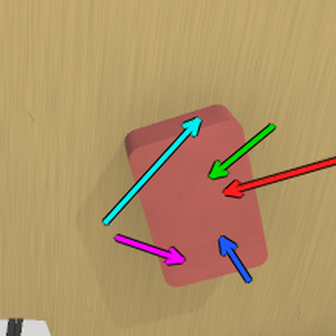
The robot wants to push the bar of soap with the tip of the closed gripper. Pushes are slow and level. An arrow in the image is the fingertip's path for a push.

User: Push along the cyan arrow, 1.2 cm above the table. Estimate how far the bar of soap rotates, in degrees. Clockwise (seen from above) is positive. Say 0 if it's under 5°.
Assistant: 42
